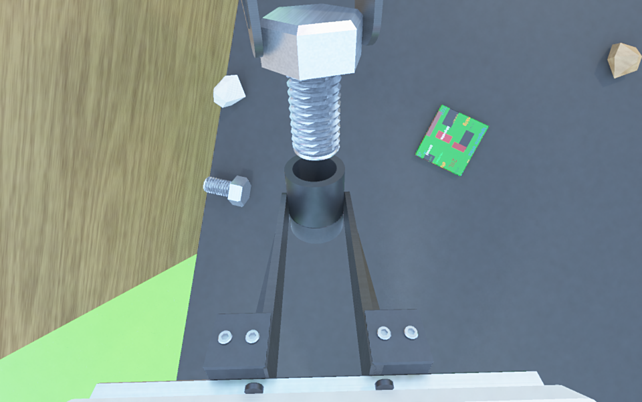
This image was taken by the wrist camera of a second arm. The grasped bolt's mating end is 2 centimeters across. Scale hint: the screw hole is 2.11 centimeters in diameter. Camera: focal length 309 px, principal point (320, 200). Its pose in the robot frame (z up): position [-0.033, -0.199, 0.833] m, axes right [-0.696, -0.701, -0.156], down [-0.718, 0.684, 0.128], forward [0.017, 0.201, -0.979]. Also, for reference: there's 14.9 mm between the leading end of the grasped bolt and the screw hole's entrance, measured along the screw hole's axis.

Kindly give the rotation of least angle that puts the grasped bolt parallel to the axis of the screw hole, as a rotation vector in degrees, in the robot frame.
[0, 0, 0]

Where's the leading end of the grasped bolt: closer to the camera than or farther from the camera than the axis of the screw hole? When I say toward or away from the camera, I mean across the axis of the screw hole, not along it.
closer

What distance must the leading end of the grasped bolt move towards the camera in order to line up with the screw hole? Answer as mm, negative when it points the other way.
-6

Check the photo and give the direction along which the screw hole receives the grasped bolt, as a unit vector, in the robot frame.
[-0.53, 0.63, -0.56]

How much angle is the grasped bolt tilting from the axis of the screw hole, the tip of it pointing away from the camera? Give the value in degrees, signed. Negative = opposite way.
0

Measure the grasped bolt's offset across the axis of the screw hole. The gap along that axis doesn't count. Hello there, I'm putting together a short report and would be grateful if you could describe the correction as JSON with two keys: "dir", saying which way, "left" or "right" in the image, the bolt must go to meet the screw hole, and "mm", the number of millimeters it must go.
{"dir": "left", "mm": 1}

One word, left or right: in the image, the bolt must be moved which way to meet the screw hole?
left
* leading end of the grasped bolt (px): (316, 148)
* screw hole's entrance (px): (314, 167)
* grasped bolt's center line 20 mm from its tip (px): (314, 103)
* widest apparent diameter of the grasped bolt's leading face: 42 px
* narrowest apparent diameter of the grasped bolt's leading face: 23 px
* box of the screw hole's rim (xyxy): [292, 155, 336, 181]
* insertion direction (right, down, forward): [0.02, 0.74, 0.67]
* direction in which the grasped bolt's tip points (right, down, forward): [0.02, 0.74, 0.67]
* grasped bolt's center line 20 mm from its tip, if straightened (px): (314, 103)
